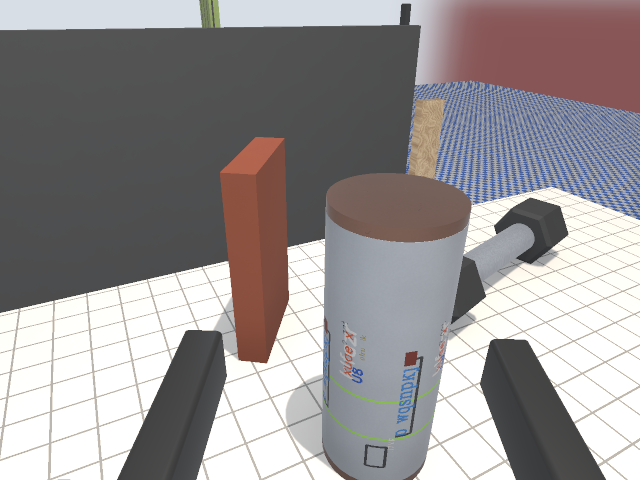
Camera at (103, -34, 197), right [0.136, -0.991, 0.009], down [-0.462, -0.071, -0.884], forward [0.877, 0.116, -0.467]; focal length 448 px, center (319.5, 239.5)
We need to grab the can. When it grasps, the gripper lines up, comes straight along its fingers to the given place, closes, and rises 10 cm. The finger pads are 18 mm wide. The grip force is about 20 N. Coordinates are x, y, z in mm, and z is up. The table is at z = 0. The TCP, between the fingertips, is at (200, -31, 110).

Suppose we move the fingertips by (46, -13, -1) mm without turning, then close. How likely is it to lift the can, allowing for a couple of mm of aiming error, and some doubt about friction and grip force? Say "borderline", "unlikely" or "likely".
unlikely

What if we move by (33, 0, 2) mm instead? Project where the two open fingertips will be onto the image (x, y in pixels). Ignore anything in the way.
(255, 282) and (466, 287)

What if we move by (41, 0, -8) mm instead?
(263, 293) and (458, 299)

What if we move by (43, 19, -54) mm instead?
(225, 375) and (394, 380)
